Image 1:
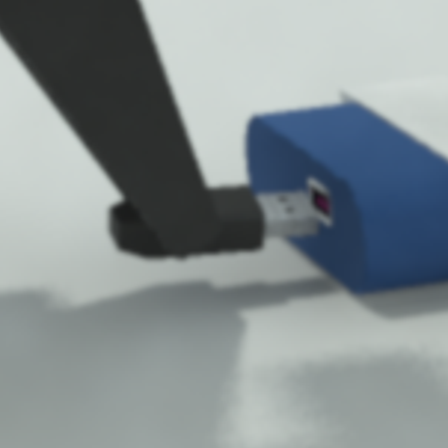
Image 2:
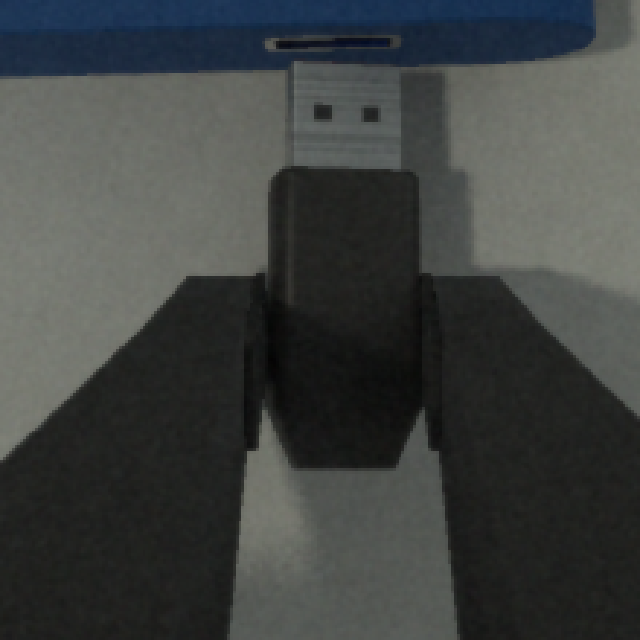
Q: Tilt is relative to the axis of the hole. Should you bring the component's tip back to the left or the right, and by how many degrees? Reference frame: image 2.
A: The left, 2°
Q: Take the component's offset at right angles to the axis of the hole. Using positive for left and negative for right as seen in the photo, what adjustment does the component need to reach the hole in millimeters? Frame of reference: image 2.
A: +1.0 mm
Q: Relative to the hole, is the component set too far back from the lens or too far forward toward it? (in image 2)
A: Too far back from the lens, 1.9 mm.
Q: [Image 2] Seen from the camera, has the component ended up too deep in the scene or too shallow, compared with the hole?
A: Too deep
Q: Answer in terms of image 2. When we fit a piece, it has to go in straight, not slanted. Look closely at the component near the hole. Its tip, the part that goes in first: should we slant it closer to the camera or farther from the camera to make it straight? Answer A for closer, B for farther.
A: A
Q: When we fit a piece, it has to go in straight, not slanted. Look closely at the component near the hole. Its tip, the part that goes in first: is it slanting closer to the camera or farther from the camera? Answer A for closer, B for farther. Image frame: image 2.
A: B
